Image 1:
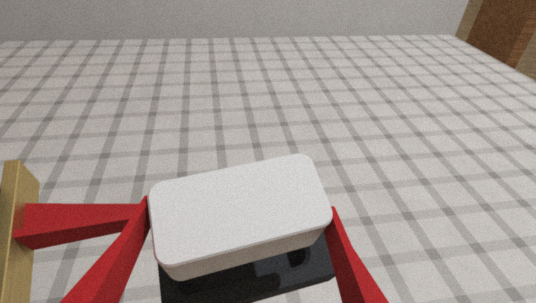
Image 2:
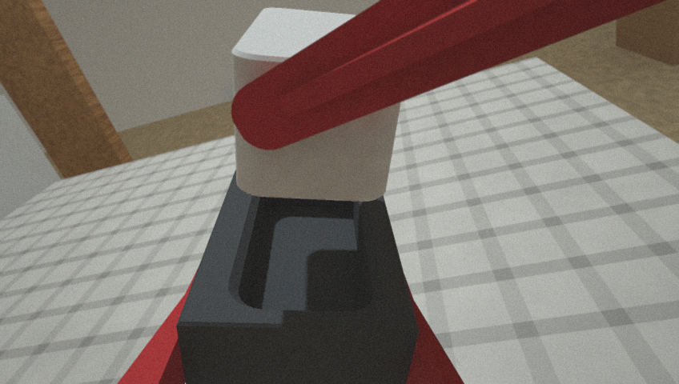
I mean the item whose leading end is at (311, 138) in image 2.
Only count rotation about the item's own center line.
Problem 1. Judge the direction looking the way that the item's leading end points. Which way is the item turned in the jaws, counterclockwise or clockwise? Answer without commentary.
counterclockwise
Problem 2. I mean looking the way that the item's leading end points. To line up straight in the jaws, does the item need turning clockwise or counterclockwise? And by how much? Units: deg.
clockwise, 17°
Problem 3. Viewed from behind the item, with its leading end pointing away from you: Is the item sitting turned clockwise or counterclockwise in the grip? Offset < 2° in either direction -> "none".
counterclockwise
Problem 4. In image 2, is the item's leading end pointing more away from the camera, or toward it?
away
